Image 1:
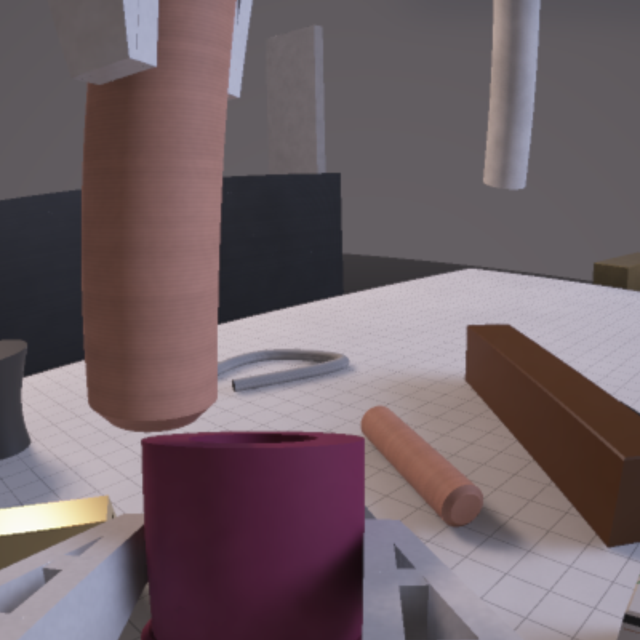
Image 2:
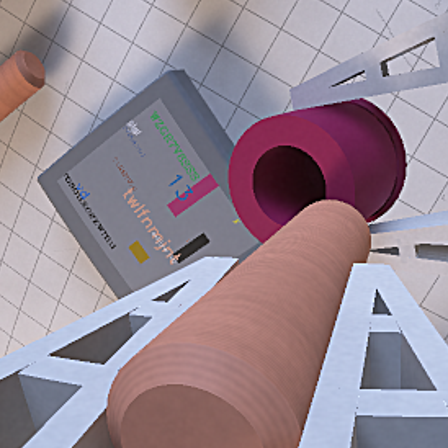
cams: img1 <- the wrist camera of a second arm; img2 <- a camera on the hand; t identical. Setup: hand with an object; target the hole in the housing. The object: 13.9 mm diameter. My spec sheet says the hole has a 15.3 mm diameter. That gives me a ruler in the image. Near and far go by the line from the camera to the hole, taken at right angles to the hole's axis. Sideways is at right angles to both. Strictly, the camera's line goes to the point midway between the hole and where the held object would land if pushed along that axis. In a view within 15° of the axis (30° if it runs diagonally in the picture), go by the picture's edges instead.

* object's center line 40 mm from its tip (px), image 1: [163, 25]
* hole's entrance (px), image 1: [253, 438]
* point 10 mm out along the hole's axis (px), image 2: [259, 200]
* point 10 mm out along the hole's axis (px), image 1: [252, 352]
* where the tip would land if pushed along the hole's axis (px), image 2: [338, 233]
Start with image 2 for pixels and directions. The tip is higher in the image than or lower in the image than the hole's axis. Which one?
lower
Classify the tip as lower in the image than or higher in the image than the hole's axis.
lower
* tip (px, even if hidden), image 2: [331, 238]
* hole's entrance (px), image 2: [288, 187]
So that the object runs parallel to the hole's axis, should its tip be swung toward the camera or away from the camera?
toward
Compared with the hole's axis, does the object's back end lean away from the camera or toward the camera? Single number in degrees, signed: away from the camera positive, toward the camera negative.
-18
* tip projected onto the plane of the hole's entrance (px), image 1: [154, 442]
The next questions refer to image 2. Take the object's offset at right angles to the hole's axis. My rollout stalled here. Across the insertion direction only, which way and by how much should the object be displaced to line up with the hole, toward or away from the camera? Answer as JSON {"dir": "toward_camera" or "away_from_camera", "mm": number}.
{"dir": "away_from_camera", "mm": 4.1}
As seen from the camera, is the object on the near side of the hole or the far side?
near
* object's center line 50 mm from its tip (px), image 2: [265, 339]
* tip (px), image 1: [153, 414]
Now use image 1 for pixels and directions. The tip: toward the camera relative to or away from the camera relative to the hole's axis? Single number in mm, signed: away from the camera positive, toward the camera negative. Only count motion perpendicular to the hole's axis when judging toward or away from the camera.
-5.4
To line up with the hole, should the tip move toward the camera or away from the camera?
away
